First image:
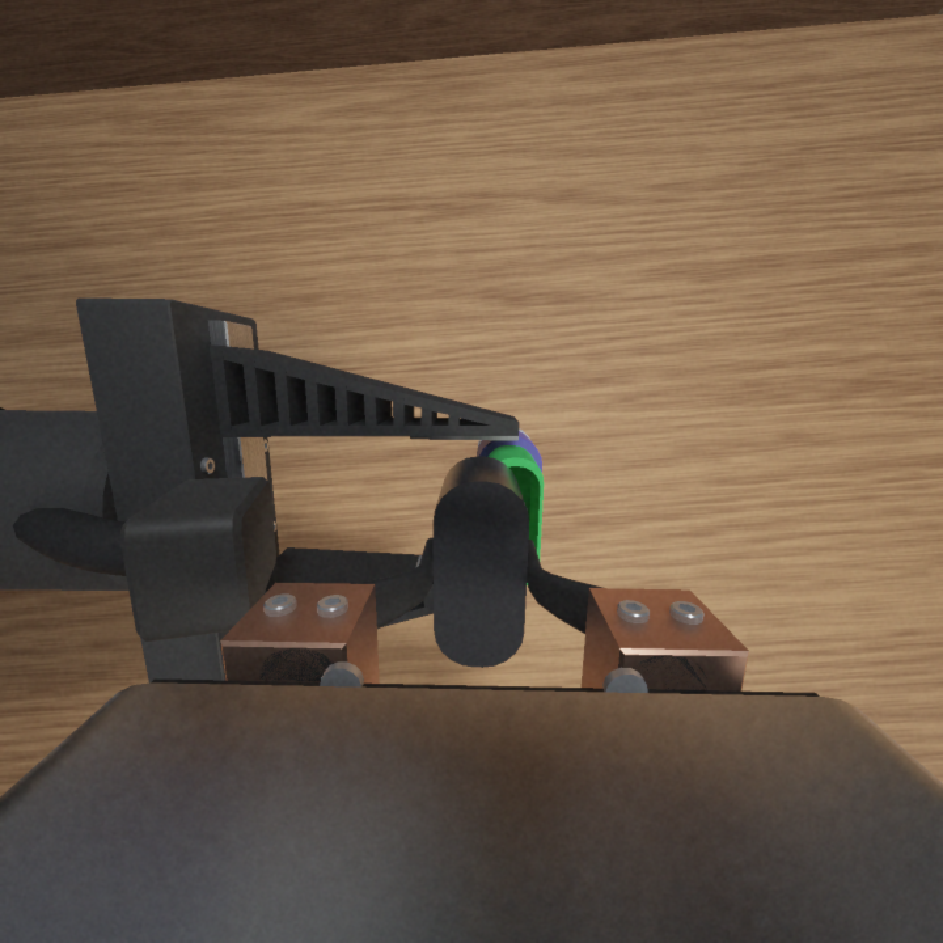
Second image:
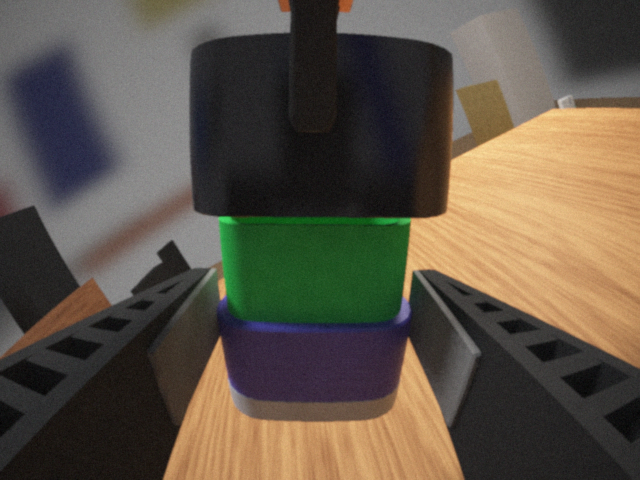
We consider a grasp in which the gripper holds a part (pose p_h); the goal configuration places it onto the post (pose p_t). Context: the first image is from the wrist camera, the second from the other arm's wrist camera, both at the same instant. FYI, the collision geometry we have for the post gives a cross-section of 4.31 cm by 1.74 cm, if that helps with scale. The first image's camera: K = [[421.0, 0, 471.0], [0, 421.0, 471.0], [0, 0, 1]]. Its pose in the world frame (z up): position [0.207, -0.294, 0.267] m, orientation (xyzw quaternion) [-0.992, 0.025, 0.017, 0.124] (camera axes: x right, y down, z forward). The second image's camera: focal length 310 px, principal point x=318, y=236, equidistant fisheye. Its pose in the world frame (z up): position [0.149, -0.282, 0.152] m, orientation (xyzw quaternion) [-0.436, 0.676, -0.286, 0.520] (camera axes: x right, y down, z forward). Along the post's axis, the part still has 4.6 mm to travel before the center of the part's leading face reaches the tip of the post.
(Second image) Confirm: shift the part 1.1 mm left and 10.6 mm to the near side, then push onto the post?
Not yet. That move goes the wrong way. Shift the part 1.1 mm left and 10.6 mm to the far side. Then guide it straight on.
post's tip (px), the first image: x=513, y=526
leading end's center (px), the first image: x=479, y=534
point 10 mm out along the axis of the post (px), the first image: x=516, y=538
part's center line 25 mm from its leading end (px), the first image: x=479, y=572
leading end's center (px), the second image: x=320, y=204
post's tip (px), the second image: x=315, y=215
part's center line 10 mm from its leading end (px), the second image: x=321, y=150
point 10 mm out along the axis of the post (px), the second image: x=315, y=170
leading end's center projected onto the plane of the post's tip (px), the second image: x=320, y=227
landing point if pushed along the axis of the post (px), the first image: x=479, y=528
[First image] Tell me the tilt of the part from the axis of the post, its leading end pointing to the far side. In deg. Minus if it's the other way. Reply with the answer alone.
0
